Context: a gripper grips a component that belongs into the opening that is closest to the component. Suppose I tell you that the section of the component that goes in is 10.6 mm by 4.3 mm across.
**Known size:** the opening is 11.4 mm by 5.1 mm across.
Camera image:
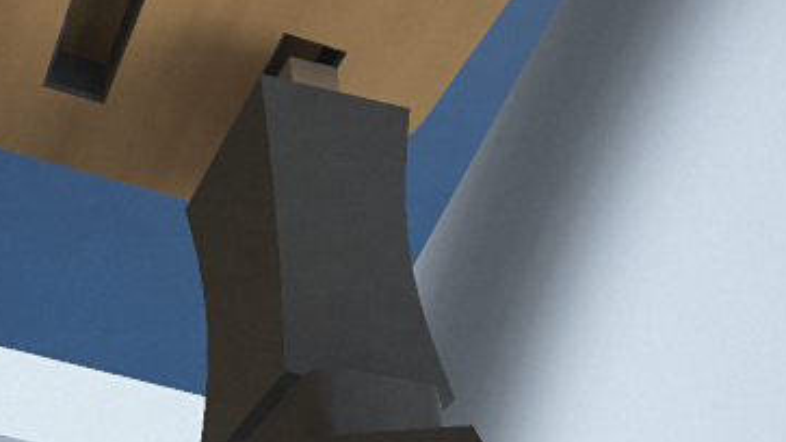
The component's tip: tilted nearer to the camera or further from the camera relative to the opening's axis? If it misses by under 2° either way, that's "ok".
Nearer

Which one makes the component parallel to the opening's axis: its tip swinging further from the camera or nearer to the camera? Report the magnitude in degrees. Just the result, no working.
Further, 5°

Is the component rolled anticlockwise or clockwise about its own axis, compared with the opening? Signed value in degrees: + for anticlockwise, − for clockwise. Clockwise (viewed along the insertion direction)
0

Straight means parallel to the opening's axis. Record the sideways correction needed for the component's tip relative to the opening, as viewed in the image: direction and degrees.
Right, 3°

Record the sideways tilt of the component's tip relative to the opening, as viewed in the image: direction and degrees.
Left, 3°

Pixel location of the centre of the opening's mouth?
(284, 97)

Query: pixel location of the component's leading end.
(285, 104)

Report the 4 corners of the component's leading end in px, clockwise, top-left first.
(289, 56), (333, 66), (282, 149), (241, 140)

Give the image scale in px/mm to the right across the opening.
11.6

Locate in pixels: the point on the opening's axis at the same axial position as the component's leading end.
(284, 103)

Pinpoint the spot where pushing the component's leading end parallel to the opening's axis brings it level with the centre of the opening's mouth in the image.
(285, 99)
